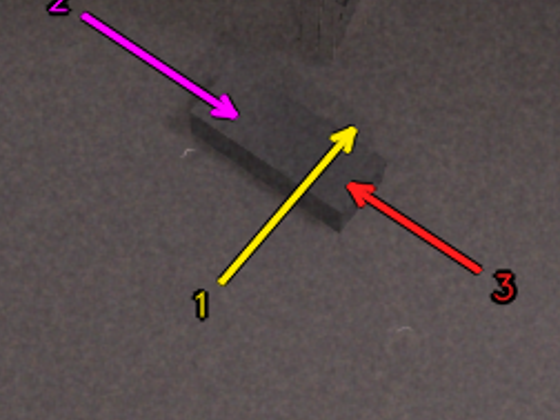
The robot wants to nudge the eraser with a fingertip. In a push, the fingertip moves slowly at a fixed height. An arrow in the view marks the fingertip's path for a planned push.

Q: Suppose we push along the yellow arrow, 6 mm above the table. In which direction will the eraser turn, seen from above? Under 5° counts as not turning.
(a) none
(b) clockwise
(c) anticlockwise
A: c
